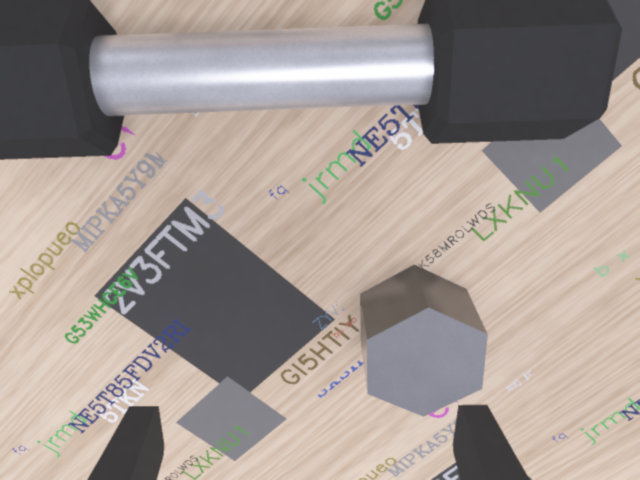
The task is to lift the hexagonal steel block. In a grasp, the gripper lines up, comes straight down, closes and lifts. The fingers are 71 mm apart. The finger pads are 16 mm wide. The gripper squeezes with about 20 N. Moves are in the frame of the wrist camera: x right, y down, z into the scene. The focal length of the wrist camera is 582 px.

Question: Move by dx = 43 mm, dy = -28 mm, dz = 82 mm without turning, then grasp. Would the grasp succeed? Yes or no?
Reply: No
